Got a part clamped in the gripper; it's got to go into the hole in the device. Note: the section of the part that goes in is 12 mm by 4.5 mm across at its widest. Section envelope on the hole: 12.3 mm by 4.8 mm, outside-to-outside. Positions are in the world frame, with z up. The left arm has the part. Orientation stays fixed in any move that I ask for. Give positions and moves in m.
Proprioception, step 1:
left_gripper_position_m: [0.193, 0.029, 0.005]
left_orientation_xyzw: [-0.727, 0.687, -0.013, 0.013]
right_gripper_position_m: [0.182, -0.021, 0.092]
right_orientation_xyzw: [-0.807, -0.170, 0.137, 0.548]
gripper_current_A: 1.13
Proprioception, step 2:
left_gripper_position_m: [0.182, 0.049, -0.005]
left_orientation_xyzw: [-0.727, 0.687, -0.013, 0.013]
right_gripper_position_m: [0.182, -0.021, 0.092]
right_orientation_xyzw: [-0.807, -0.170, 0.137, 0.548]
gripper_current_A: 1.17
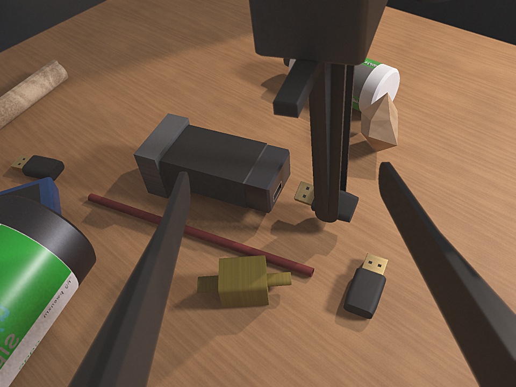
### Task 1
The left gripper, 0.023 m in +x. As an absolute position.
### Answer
[0.205, 0.049, -0.005]
